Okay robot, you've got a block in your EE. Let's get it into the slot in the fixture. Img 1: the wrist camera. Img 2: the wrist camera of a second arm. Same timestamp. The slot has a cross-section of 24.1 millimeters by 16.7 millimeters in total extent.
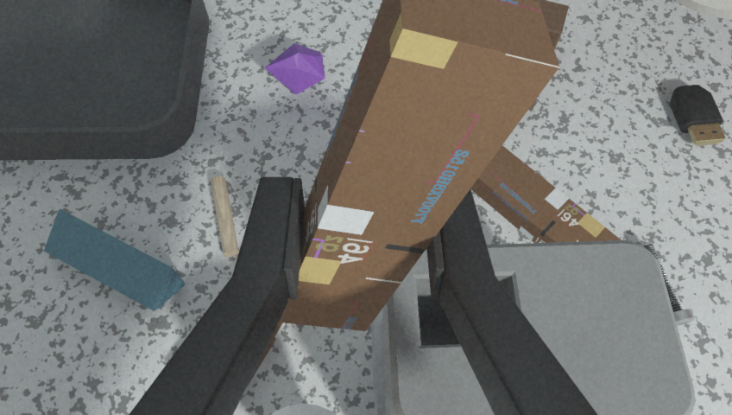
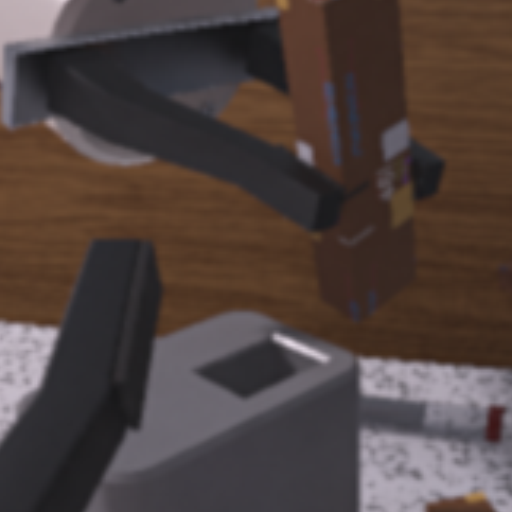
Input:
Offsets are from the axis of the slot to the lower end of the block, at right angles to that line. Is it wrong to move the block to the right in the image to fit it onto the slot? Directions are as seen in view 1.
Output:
No
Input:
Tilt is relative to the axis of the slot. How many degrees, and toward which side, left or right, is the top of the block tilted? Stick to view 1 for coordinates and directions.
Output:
15.0 degrees, right
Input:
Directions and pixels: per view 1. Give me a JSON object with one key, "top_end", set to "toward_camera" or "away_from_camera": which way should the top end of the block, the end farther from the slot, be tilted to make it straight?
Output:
{"top_end": "toward_camera"}
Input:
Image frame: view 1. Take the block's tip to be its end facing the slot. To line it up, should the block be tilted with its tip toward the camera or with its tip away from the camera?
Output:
Tilt it 12.8° with its tip away from the camera.
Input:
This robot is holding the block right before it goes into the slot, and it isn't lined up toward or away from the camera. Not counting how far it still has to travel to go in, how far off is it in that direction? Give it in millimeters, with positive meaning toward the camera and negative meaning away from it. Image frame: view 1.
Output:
+6.7 mm
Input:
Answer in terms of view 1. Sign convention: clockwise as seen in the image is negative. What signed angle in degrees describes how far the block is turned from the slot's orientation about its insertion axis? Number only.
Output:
-2.1
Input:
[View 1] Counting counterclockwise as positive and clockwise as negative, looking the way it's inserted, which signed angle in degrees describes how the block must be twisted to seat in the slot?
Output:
2.1°
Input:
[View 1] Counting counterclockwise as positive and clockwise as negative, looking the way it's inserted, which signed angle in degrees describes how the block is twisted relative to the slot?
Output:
-2.1°
